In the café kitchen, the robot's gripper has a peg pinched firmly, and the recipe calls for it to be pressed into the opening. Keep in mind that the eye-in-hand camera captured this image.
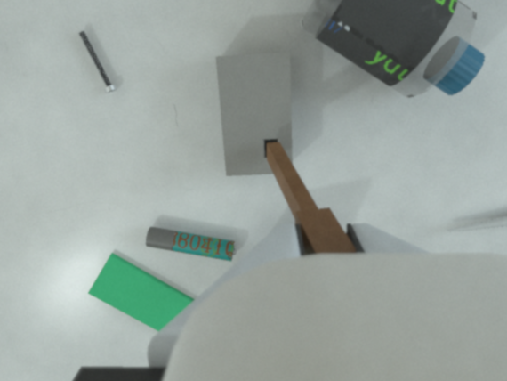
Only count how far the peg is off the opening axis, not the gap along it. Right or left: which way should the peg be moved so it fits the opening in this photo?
left
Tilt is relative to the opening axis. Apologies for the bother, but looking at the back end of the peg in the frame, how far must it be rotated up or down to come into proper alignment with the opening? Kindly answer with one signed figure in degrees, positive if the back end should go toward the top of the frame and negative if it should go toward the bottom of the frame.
+12°
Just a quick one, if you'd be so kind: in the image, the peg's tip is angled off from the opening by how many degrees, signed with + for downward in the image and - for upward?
-12°
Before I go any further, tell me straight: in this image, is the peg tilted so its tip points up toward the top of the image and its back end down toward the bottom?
Yes
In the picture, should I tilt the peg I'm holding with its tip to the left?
No
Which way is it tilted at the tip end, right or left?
left
